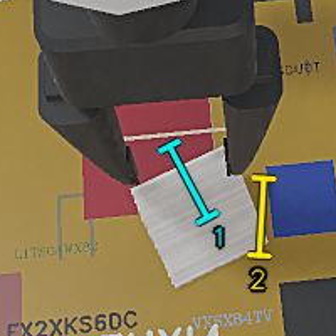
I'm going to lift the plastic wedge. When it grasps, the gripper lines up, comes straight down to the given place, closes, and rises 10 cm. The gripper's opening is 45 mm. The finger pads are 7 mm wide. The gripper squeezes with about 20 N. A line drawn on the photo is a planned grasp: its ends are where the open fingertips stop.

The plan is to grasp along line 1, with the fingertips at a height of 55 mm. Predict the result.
The fingers miss it, and close on air.
